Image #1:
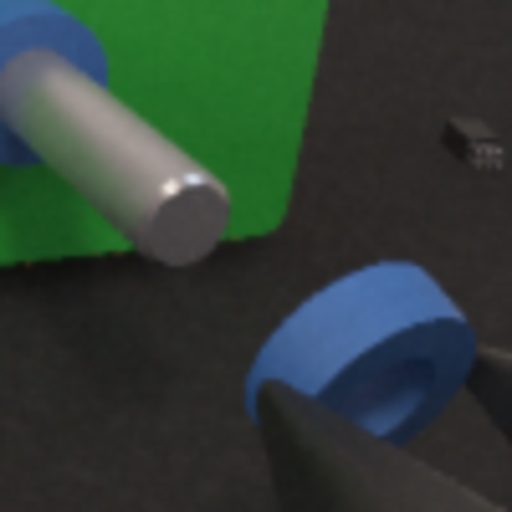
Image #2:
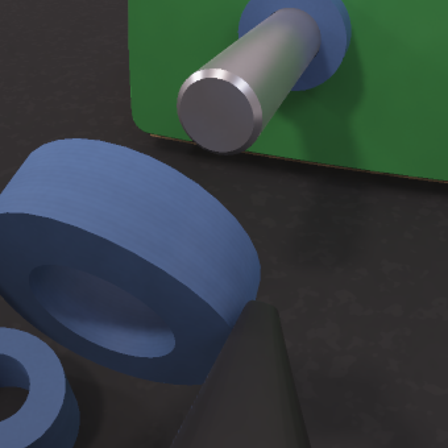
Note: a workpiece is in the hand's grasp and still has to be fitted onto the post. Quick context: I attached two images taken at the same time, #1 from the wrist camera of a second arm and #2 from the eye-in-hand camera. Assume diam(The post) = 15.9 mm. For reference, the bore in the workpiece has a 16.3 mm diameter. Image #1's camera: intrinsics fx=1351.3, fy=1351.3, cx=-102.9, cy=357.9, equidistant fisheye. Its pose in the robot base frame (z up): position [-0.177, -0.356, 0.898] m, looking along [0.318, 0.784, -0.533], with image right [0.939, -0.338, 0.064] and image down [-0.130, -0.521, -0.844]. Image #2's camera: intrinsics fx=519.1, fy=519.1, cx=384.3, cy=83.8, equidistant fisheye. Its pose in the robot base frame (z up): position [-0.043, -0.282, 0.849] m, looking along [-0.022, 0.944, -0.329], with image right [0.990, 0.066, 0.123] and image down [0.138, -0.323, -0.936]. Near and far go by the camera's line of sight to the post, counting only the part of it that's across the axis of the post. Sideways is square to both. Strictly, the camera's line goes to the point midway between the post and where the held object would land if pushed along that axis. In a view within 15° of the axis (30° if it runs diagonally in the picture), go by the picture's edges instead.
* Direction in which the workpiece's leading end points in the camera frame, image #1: [-0.36, -0.70, 0.61]
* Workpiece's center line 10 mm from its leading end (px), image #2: (100,314)
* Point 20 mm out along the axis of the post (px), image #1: (261,290)
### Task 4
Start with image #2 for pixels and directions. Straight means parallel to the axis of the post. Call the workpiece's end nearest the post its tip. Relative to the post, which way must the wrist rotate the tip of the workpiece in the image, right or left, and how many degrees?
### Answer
Right, 11.0 degrees
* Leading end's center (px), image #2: (133,241)
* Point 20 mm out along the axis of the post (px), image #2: (165,171)
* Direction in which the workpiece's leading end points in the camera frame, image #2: [0.04, -0.55, 0.84]
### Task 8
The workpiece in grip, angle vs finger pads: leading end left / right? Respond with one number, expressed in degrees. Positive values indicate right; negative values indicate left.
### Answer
-3.2
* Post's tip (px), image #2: (216,115)
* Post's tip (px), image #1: (188,225)
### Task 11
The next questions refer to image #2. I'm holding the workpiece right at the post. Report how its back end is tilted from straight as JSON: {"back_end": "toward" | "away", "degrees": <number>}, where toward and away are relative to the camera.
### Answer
{"back_end": "away", "degrees": 9.3}
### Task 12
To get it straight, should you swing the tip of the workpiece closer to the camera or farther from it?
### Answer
farther
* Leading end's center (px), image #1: (340,346)
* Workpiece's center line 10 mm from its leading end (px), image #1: (382,402)
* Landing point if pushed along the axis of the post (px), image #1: (205,225)
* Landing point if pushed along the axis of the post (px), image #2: (232,120)
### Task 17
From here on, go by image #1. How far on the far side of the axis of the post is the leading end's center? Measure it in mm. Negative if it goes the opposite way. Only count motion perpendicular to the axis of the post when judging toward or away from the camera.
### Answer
2.5
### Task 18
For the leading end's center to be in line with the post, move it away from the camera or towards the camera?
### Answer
Towards
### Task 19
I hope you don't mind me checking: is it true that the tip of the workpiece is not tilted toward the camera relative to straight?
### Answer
No
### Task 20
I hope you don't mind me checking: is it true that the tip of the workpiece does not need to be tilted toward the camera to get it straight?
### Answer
Yes
